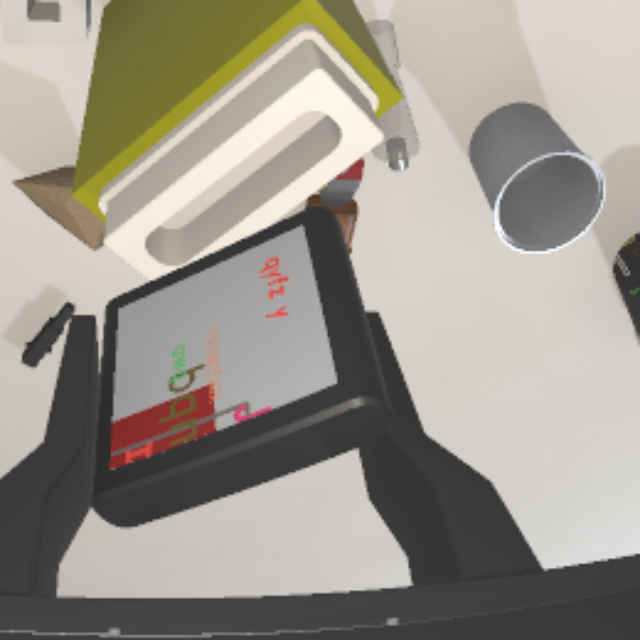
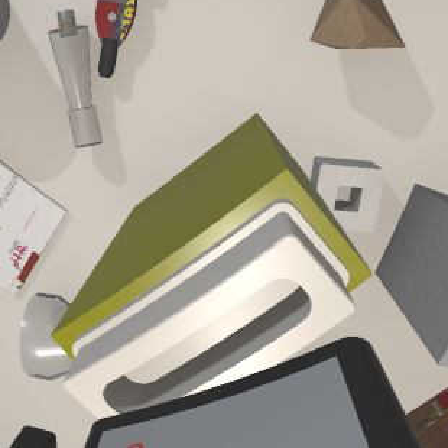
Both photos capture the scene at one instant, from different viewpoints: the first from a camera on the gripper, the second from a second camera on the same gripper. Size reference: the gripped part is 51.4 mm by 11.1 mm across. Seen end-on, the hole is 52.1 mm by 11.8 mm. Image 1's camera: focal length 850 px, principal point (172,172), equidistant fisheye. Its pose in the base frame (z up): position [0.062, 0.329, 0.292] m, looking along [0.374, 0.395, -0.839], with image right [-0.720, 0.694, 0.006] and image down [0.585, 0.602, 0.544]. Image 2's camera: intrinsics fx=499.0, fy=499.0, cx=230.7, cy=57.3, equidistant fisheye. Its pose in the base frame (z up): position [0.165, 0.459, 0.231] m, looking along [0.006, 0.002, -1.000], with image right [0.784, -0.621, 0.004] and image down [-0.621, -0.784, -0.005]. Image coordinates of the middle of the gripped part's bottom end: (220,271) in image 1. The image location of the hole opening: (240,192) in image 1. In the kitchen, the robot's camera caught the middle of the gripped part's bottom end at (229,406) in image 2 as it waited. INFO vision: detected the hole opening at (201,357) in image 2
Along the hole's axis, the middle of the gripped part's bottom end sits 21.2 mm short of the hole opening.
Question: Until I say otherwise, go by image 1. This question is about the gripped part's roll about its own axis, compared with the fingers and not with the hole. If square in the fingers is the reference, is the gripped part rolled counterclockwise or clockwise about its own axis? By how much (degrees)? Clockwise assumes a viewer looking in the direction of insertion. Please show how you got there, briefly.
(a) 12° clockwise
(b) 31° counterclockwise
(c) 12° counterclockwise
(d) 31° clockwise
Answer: Across its leading end, its midline runs from (115,318) to (333,219)
Square in the fingers, that would run from (95,271) to (342,269)
So it's rolled about 31° counterclockwise
So: b
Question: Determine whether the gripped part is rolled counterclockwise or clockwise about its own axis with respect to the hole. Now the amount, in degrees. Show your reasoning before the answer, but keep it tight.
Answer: Across its leading end, its midline runs from (115,318) to (333,219)
Matched to the hole, that would run from (133,334) to (317,199)
So it's rolled about 14° clockwise
So: Clockwise, 14°
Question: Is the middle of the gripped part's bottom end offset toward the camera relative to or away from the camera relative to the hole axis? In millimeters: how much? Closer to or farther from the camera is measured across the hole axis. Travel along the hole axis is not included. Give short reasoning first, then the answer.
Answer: Image 1: leading end at (220,271), hole at (240,192)
Image 2: leading end at (229,406), hole at (201,357)
Let g be the gap along the axis, d the offset away from image 1's camera, and s the offset to the right in image 1
s ≈ -5.7 mm
In image 1 it looks 15.0 mm out along the axis: 0.57 g + 0.82 d + 0.02 s = 15.0
In image 2 it looks 8.3 mm out along the axis: 0.56 g - 0.82 d + 0.1 s = 8.3
Solving: g = 21.2 mm, d = 3.7 mm
So: Away, 3.7 mm
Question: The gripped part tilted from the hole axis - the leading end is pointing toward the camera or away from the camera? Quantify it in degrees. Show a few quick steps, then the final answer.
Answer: If it were straight, the gripped part would be seen about 40° from end-on
It's seen about 39° from end-on
Its tail end leans 40 - 39 = 1° toward the camera, so its leading end points away from the camera
So: Away, 1°
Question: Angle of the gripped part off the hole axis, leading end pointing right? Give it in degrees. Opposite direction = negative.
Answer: 0
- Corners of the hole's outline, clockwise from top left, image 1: (136,243), (316,102), (350,138), (172,272)
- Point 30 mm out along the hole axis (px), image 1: (251,283)
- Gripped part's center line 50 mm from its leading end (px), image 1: (237,473)
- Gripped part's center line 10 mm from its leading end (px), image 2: (228,445)
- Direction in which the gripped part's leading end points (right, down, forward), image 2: [0.00, 0.00, 1.00]
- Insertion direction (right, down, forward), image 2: [0.00, 0.01, 1.00]
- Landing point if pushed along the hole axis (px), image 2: (229,342)
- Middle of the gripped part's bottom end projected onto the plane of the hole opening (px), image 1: (215,209)
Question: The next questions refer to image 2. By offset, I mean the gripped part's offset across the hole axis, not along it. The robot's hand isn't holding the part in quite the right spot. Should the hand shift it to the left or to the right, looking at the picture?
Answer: It should shift it to the left.
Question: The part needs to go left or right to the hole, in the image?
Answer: Left
